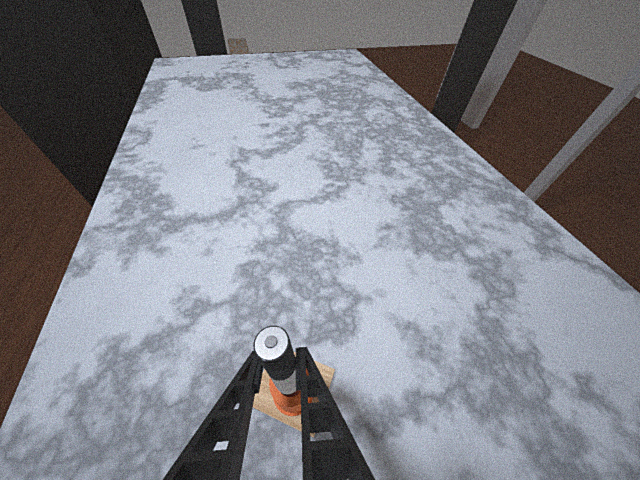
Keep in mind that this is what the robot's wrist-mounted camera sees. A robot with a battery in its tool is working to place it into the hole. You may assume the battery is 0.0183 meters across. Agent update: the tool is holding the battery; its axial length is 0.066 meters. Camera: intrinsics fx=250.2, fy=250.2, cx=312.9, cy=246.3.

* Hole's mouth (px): (290, 381)
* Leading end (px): (288, 379)
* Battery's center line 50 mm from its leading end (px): (276, 353)
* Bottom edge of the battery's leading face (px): (287, 394)
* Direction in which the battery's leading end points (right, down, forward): [0.06, 0.68, 0.74]
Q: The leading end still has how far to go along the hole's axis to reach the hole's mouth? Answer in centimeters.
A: Unclear when looking along the axis: roughly 0.50 to 2.60 cm. A side view would help.
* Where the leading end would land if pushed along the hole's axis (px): (288, 381)
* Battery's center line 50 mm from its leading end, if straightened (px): (283, 360)
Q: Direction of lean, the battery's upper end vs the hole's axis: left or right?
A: Left
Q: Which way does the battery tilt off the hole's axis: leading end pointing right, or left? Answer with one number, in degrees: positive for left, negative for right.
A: -5
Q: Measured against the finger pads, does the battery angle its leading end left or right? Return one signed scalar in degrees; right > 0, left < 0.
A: 4
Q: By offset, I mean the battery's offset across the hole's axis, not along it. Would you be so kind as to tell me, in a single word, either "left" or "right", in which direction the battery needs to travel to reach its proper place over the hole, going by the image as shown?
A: right
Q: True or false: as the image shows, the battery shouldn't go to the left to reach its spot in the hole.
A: True
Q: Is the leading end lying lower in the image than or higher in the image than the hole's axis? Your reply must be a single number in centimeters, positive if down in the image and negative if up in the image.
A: 0.00
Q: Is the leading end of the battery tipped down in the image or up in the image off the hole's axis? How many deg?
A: Down, 4°
